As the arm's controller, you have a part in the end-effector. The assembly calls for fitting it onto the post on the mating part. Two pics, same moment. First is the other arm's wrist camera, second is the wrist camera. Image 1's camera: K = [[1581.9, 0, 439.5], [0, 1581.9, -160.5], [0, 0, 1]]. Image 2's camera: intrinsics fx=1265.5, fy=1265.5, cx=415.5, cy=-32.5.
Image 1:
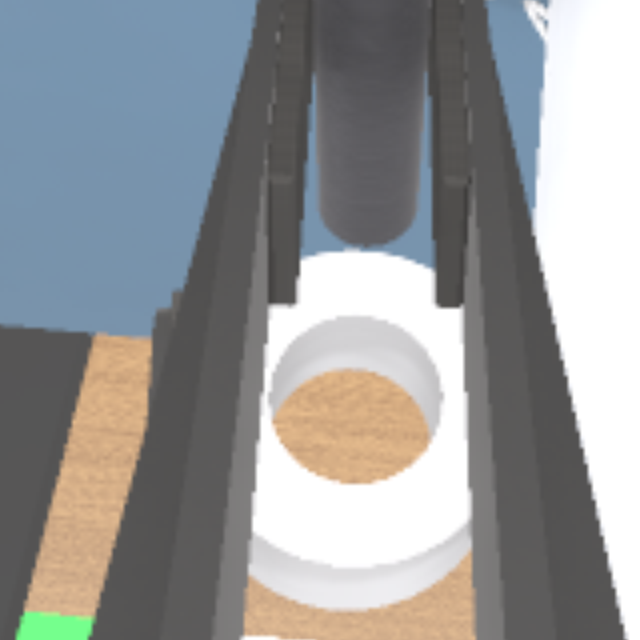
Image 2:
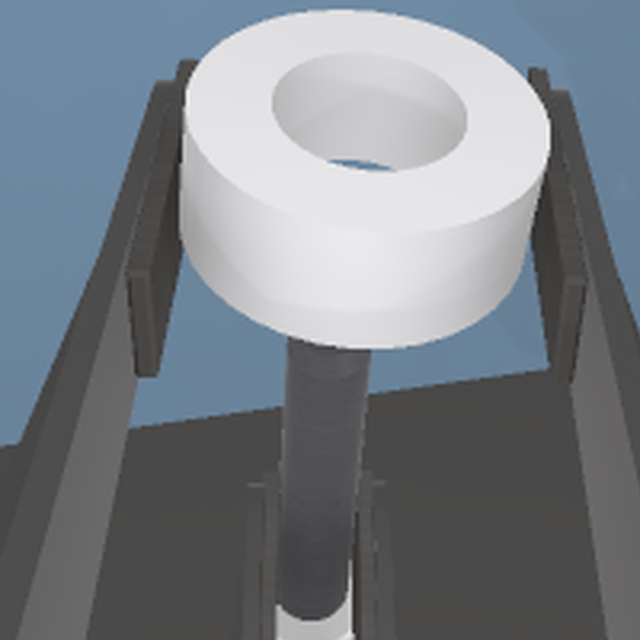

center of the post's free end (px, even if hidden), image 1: [368, 210]
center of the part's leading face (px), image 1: [356, 396]
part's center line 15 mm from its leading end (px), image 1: [350, 444]
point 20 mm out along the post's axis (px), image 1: [366, 291]
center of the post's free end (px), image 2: [330, 335]
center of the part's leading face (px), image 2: [354, 218]
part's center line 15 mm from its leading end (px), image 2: [369, 116]
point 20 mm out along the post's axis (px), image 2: [338, 221]
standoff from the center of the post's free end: 28.9 mm
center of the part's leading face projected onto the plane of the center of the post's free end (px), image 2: [339, 391]
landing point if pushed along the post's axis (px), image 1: [357, 287]

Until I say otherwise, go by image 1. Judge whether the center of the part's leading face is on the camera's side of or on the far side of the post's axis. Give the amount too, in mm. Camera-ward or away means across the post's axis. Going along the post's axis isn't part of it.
camera's side, 9.7 mm

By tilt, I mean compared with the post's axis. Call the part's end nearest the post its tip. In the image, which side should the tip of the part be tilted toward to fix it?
Left

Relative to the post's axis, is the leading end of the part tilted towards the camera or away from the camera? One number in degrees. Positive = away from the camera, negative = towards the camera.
0

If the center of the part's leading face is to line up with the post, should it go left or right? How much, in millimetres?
right, 1.1 mm

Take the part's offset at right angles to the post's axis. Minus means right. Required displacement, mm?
-1.1 mm
